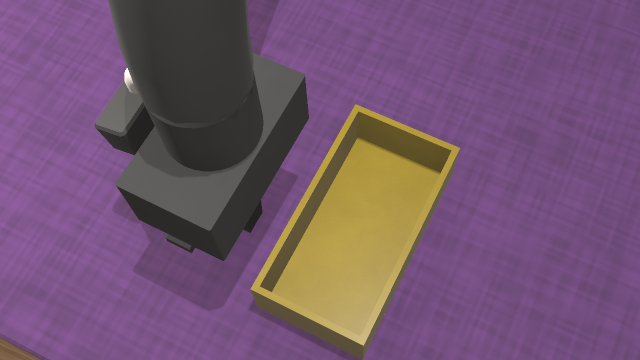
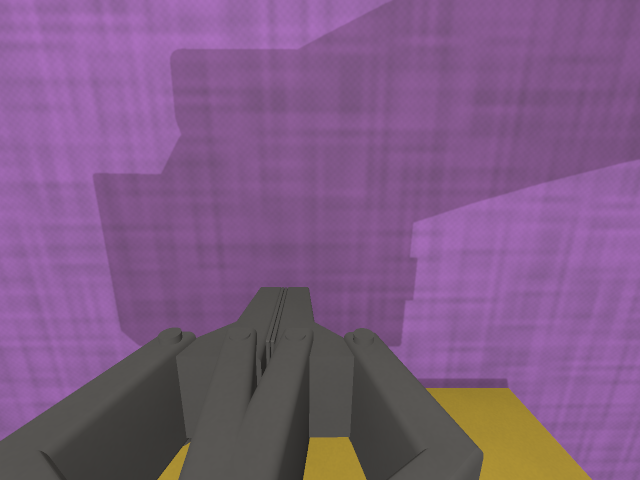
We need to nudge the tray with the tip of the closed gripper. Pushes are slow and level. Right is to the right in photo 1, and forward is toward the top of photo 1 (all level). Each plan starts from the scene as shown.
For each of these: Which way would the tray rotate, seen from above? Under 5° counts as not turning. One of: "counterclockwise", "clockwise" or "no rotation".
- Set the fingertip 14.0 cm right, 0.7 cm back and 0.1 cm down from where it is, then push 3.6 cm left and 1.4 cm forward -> counterclockwise
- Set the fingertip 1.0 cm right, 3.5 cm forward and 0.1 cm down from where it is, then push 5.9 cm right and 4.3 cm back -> no rotation
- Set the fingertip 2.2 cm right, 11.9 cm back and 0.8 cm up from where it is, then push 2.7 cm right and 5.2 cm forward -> no rotation
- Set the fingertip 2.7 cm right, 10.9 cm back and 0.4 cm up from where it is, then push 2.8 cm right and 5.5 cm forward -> no rotation
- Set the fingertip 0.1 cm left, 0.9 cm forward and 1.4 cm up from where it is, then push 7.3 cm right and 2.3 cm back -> no rotation
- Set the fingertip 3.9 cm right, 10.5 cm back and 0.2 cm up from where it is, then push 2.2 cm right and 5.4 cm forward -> no rotation
